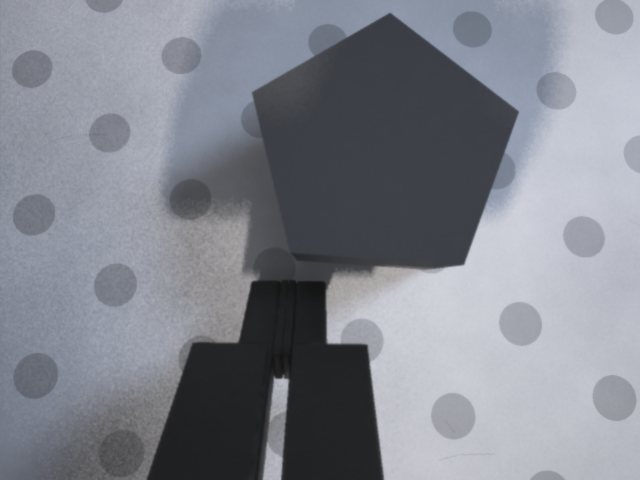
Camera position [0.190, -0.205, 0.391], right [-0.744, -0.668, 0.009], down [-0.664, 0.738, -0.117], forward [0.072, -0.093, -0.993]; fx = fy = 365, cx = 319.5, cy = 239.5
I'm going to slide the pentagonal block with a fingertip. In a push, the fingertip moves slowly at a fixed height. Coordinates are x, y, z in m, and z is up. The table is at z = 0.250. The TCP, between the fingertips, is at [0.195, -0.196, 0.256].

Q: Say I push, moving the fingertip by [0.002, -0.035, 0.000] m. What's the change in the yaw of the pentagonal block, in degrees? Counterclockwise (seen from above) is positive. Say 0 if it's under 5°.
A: 0

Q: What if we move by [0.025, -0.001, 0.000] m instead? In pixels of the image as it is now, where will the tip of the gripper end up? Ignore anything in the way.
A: [240, 244]

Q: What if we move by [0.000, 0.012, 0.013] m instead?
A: [261, 319]

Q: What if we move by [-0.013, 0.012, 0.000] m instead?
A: [292, 340]
